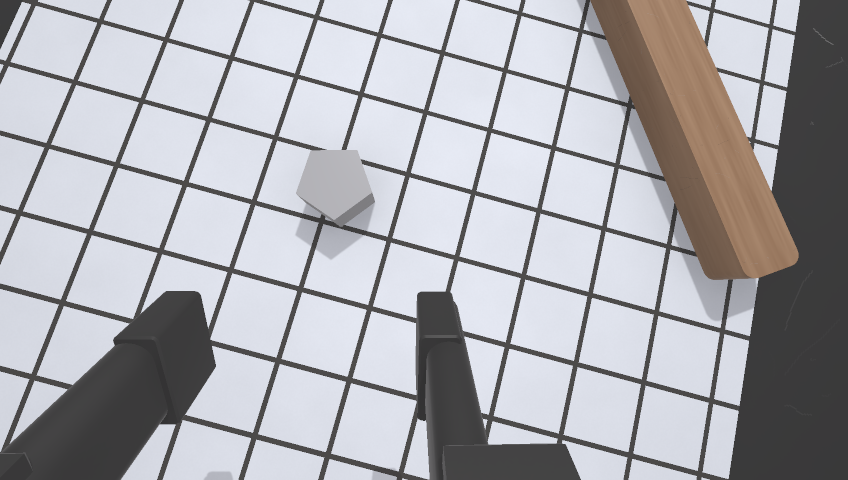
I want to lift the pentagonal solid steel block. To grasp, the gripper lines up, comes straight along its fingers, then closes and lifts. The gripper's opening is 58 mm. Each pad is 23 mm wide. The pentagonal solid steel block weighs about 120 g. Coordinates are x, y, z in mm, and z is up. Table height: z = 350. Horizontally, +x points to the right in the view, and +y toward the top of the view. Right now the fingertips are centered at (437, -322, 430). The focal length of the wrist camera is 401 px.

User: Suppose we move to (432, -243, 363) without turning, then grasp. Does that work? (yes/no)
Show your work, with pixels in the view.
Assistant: Open fingertips: (278, 145) and (401, 147)
Their height above the table: 13 mm
Way in: clear.
The fingers overlap it by 14 mm from their tips.
Width at the pads: 29 mm
Once gripped, the pads press on it about 20° from head-on.
Weight: about 120 g
Center of mass: (337, 186)
The pads can hold that.
Answer: yes

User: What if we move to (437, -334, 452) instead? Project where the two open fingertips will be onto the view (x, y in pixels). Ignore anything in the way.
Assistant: (157, 395) and (418, 392)

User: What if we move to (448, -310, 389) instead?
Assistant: (289, 287) and (439, 287)
